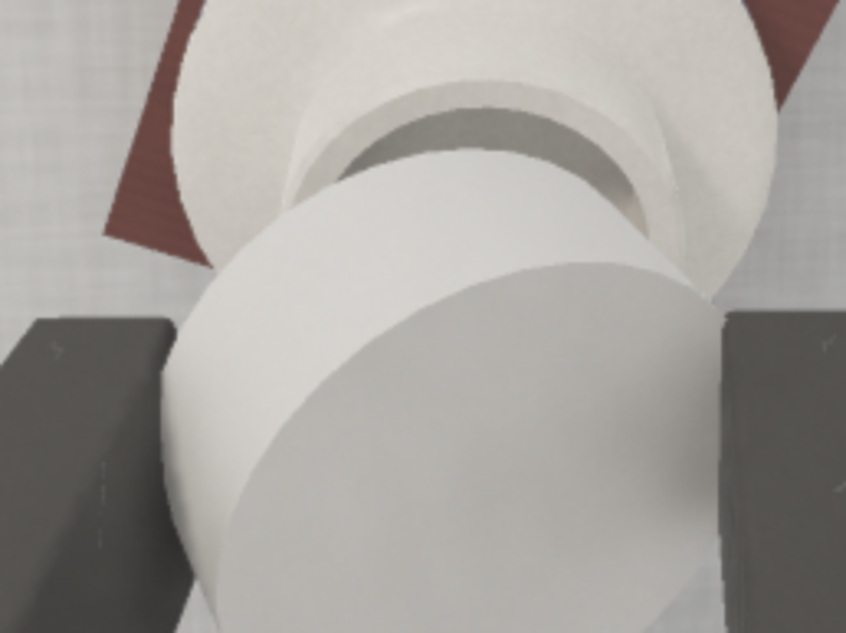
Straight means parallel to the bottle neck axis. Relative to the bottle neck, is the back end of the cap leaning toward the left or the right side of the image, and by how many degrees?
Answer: Toward the right side, 23 degrees
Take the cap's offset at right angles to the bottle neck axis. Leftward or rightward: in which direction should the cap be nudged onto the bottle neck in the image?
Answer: Rightward
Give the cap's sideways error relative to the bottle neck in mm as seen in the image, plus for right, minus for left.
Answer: -5.1 mm
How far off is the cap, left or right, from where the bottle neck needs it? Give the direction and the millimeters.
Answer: 5.1 mm left
